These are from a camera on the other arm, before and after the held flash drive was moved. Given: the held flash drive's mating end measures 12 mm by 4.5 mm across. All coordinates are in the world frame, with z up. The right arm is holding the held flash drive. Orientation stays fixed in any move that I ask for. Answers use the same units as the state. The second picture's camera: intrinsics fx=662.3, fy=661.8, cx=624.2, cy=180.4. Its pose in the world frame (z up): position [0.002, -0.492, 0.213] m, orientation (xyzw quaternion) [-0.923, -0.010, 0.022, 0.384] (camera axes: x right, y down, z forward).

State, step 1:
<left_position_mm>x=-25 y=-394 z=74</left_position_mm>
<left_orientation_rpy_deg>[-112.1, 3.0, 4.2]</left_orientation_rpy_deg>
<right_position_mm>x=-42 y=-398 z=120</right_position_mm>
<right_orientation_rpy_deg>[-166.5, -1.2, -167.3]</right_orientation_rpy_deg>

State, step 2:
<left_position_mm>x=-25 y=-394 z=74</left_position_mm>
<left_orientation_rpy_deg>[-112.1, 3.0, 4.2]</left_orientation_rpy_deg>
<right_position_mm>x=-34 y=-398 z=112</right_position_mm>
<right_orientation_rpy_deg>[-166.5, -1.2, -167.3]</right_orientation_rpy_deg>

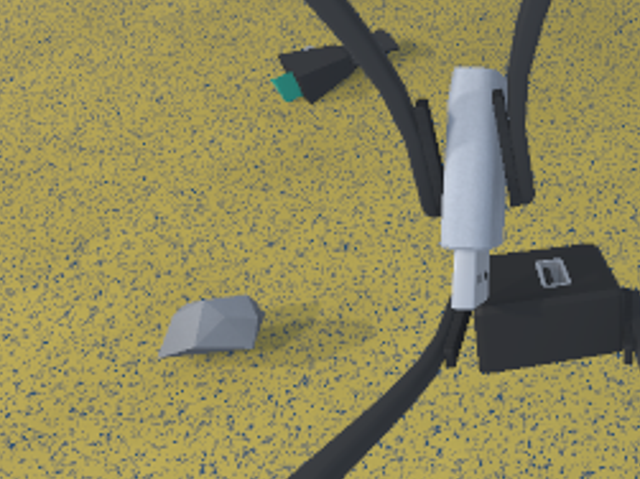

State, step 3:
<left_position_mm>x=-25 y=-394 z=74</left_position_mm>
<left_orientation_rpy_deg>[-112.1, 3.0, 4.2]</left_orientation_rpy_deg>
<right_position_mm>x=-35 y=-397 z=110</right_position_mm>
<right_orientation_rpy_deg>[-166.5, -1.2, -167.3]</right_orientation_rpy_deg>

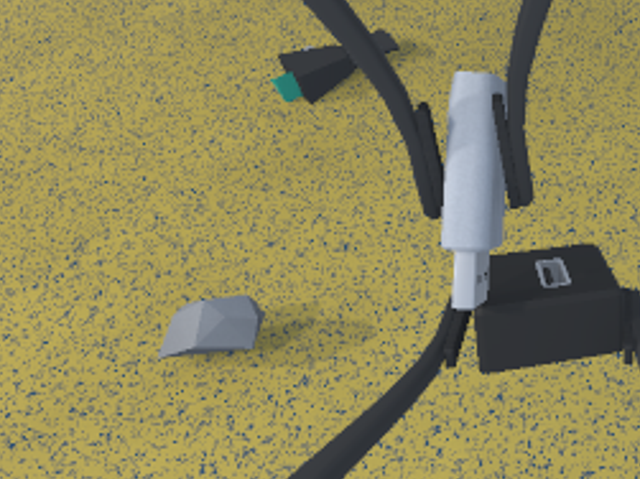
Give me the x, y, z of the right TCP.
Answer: x=-35 y=-397 z=110

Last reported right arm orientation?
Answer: [-166.5, -1.2, -167.3]

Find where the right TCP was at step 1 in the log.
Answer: x=-42 y=-398 z=120
